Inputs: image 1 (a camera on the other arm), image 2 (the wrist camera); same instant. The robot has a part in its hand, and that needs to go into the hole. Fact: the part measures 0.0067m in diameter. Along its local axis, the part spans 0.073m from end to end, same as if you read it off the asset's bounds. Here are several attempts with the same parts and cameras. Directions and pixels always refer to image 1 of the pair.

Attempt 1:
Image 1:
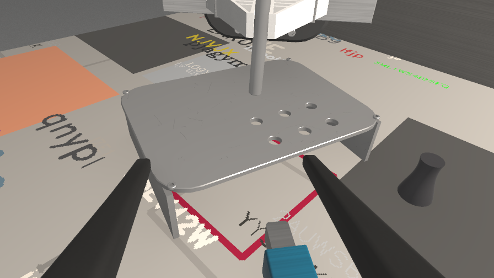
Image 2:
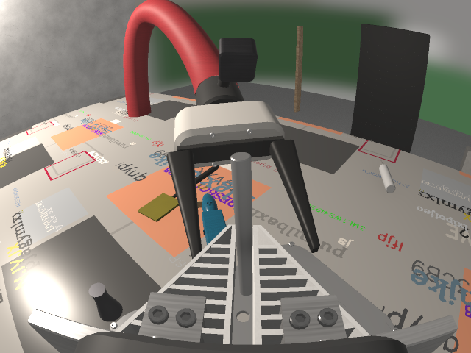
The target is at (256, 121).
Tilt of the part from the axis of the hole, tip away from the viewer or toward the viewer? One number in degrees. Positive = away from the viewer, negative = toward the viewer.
0
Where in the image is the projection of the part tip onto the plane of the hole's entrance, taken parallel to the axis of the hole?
(253, 124)
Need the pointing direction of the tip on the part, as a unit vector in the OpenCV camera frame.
[-0.07, 0.79, 0.61]

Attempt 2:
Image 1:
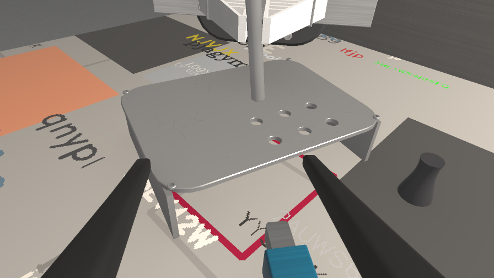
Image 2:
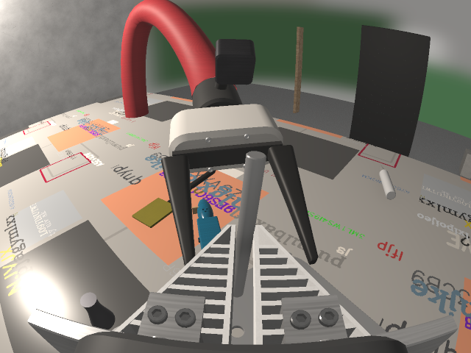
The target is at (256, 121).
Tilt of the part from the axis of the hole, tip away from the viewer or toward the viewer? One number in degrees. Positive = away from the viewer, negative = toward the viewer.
2
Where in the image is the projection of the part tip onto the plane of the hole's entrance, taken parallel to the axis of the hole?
(255, 133)
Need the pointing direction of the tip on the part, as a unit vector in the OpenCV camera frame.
[0.06, 0.78, 0.63]

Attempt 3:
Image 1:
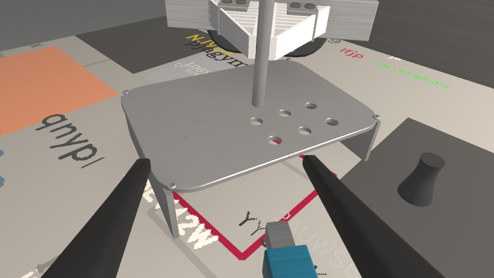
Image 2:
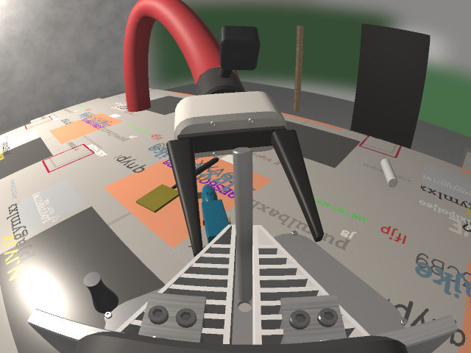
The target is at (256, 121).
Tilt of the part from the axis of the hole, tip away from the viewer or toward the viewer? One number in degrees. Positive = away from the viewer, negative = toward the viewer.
7
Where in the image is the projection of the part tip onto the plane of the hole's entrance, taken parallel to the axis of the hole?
(256, 119)
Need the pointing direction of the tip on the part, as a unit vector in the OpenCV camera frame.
[-0.05, 0.71, 0.70]
